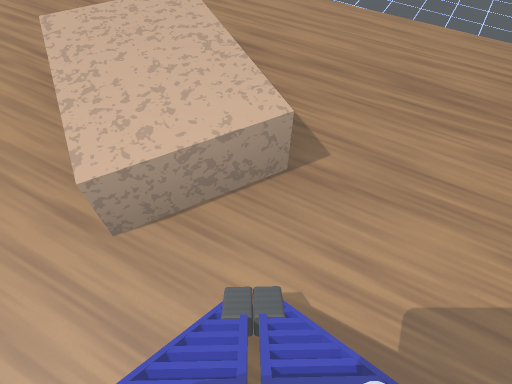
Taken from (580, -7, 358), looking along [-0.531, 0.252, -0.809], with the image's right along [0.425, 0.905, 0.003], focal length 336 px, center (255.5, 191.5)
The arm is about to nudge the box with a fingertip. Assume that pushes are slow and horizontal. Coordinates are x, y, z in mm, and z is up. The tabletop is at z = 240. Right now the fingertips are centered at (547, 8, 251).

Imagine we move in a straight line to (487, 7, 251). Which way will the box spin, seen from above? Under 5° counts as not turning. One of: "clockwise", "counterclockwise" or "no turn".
no turn

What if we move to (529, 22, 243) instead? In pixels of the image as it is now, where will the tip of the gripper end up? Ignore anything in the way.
(266, 245)

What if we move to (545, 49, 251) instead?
(354, 241)
